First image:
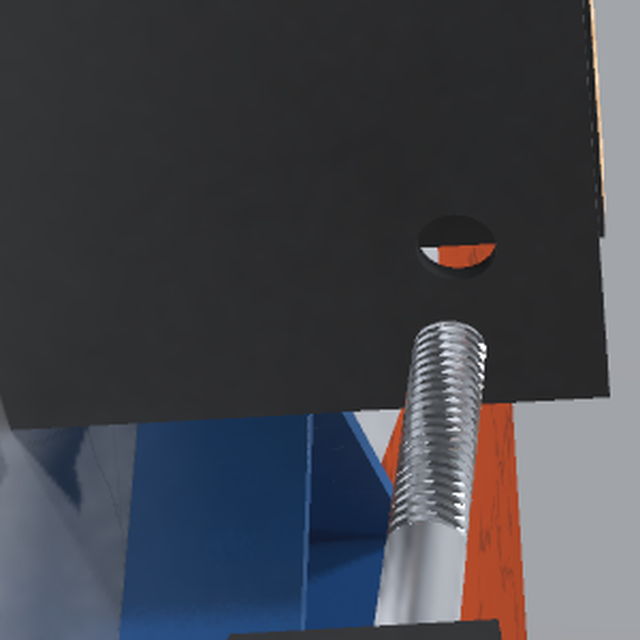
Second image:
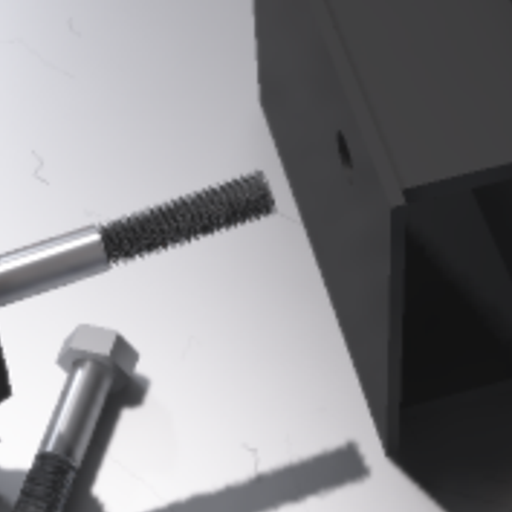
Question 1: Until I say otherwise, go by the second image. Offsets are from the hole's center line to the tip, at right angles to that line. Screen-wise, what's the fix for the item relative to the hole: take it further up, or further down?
Take it further up on the screen.
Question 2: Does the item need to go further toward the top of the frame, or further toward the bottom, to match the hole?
Further toward the top
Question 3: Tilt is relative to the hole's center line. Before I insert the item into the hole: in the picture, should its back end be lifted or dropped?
Lifted
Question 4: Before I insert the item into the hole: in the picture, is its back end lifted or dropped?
Dropped
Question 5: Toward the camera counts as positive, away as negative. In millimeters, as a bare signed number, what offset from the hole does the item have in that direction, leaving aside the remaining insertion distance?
1
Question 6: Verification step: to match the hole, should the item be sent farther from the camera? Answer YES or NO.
YES
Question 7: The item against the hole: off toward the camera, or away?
toward the camera
